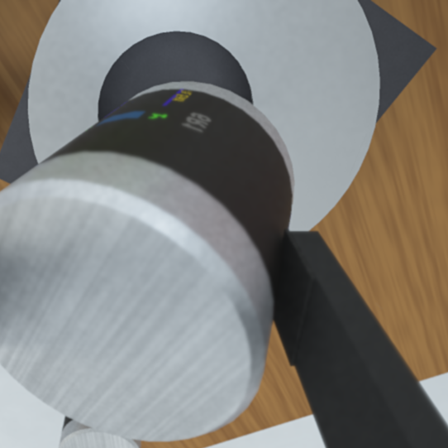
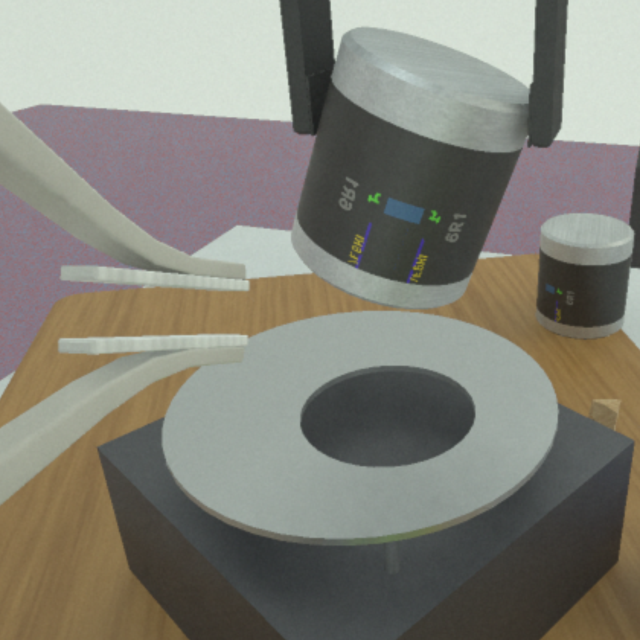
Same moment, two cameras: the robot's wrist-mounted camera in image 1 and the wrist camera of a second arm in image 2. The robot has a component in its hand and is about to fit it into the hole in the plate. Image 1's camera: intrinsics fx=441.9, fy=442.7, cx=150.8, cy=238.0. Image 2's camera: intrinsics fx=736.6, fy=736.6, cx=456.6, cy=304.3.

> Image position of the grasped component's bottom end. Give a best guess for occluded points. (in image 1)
(190, 183)
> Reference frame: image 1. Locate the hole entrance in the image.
(175, 116)
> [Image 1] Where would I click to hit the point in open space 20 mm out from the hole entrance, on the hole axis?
(177, 130)
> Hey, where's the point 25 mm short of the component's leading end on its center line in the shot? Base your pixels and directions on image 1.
(166, 221)
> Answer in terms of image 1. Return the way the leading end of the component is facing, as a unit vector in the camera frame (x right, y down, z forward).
[0.33, -0.51, 0.79]
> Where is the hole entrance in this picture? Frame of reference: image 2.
(388, 410)
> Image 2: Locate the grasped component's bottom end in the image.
(379, 261)
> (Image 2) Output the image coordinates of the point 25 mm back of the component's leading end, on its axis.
(401, 196)
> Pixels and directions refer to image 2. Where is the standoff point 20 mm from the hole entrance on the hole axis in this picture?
(386, 365)
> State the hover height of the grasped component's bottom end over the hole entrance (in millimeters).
58.2
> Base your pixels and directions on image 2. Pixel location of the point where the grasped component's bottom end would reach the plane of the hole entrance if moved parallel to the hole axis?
(386, 402)
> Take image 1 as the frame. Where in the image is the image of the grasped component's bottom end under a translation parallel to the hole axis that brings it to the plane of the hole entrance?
(181, 128)
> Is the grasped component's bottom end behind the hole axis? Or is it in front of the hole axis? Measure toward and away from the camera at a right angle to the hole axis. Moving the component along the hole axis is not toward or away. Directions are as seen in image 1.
Behind
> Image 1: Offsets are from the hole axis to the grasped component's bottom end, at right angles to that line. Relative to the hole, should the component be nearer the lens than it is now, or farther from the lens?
Nearer
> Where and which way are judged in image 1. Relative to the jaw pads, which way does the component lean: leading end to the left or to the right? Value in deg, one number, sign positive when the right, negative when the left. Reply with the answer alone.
20
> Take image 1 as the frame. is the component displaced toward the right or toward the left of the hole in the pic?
toward the right
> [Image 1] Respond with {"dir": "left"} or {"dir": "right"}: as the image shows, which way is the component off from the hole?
{"dir": "right"}
